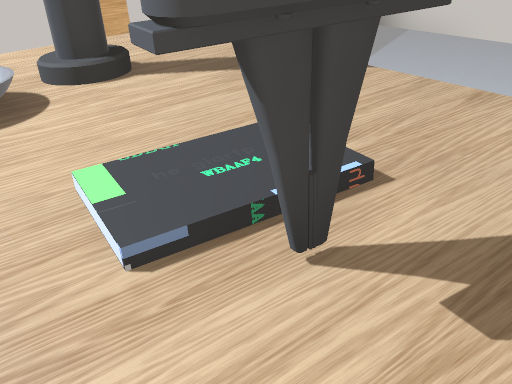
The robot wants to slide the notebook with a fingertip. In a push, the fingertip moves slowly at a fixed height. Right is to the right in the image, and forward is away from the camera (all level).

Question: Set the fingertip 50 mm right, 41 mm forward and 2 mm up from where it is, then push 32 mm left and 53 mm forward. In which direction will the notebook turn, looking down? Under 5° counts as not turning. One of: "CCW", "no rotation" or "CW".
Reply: CCW
